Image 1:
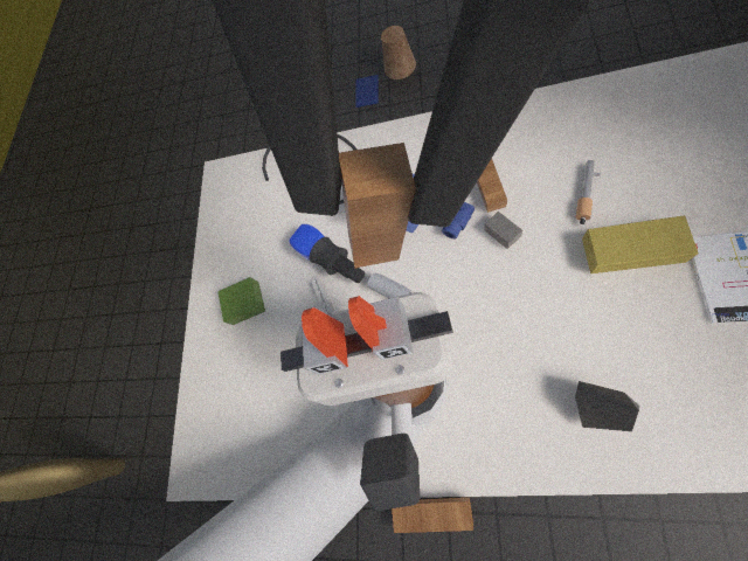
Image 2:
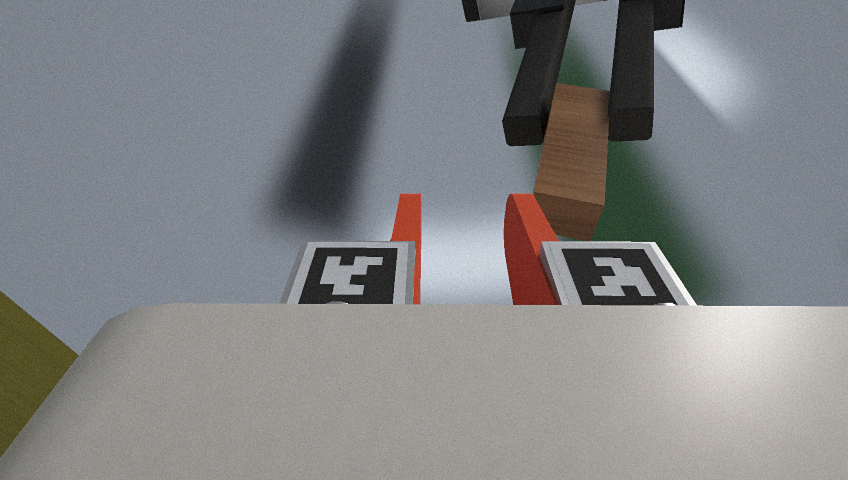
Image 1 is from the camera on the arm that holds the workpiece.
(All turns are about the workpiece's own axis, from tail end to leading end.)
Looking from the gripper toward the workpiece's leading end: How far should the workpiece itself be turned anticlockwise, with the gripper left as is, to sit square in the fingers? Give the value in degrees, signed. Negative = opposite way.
-16

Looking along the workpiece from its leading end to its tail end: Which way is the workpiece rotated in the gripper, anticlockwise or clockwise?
clockwise

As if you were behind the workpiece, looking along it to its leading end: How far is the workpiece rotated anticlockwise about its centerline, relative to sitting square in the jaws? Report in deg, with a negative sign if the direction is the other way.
16
